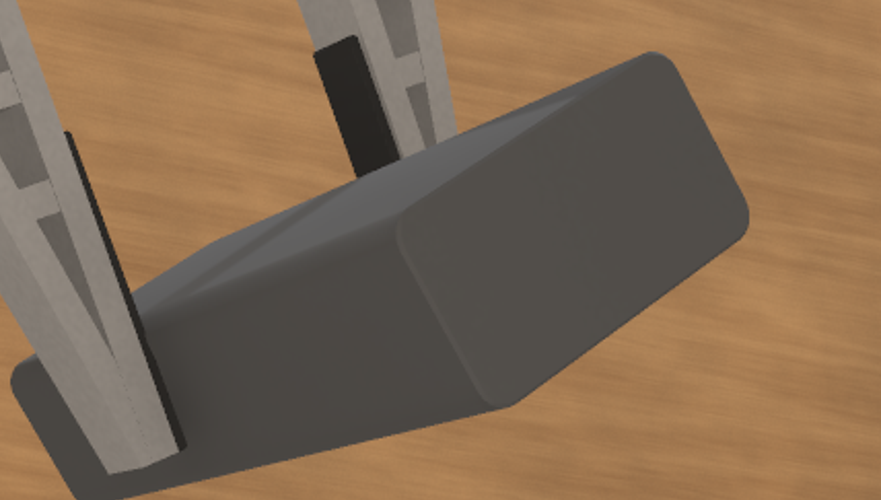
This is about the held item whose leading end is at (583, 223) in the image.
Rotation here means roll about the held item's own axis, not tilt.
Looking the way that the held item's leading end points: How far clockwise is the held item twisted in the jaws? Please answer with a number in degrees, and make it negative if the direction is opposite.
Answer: +9
